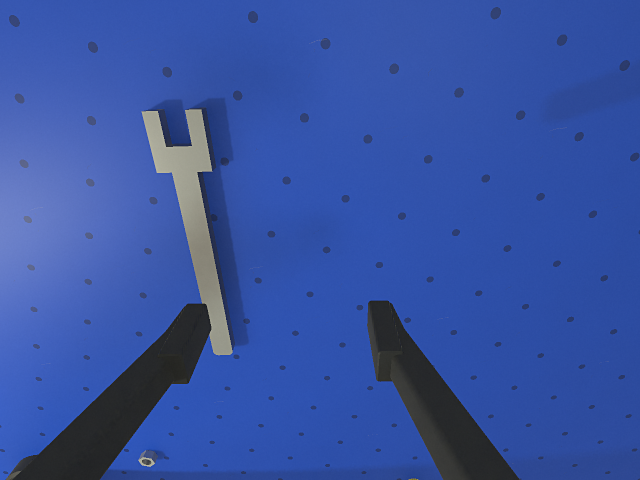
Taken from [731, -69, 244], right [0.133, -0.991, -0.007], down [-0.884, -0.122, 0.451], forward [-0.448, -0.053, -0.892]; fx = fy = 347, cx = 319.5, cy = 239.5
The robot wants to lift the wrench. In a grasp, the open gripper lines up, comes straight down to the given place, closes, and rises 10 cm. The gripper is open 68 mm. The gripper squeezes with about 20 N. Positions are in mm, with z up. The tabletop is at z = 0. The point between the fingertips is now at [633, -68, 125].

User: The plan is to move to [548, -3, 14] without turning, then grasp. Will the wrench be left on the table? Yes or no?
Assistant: Yes

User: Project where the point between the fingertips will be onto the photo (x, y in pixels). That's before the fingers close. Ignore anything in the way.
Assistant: [211, 300]

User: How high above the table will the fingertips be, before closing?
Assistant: 14 mm

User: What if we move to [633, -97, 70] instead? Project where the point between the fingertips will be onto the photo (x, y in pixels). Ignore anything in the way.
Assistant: [347, 259]

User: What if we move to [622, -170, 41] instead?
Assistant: [448, 264]

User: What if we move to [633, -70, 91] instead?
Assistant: [299, 273]

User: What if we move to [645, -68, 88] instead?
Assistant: [296, 249]

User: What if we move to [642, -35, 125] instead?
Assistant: [212, 290]

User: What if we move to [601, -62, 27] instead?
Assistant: [288, 262]

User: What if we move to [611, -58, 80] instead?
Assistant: [274, 293]

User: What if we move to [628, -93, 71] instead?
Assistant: [338, 267]
